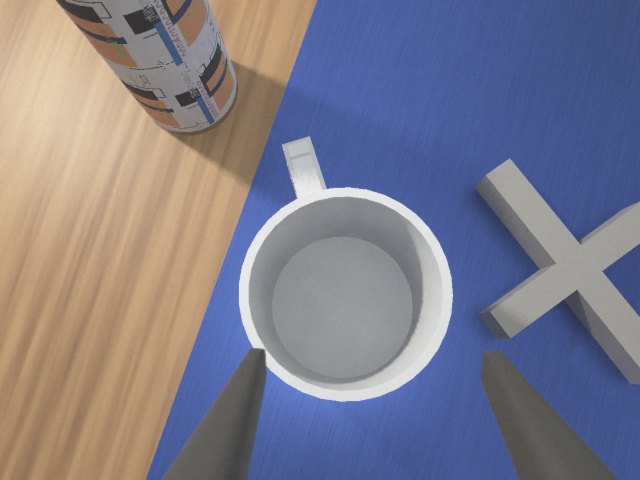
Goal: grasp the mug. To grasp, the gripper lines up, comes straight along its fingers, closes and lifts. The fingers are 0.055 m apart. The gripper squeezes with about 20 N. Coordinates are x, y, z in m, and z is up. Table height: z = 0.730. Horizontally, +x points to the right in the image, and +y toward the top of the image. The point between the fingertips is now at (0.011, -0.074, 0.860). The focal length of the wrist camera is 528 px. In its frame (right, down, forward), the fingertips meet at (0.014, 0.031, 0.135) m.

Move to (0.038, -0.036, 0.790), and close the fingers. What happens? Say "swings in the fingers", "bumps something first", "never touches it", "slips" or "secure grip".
secure grip

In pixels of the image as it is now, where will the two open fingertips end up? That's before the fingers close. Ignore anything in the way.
(356, 260) and (495, 261)

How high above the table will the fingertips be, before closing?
0.060 m

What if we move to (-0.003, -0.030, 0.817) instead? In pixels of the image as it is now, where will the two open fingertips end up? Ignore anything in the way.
(245, 231) and (401, 232)

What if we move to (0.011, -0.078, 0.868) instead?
(261, 382) and (492, 385)

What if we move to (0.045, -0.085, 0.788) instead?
(375, 386) and (520, 387)

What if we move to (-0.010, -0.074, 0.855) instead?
(188, 361) and (394, 363)

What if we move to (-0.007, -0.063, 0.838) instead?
(215, 324) and (398, 325)

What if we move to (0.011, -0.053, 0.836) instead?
(277, 292) and (456, 293)

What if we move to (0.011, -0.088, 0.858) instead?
(266, 418) and (482, 421)
